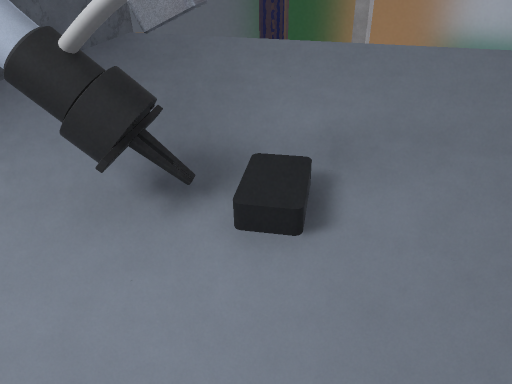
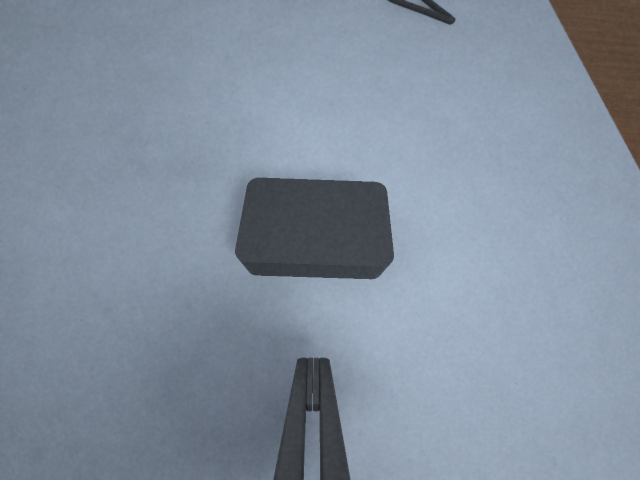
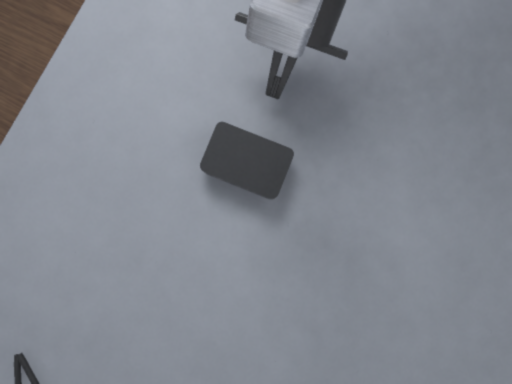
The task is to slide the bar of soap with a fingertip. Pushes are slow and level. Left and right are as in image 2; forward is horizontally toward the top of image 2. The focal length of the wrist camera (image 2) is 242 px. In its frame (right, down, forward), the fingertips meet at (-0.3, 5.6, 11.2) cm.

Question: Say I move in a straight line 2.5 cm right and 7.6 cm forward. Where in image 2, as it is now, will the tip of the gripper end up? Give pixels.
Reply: (356, 217)

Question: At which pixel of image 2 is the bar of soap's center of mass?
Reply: (315, 228)

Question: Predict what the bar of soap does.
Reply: It slides, and turns counterclockwise by about 35° (seen from above).
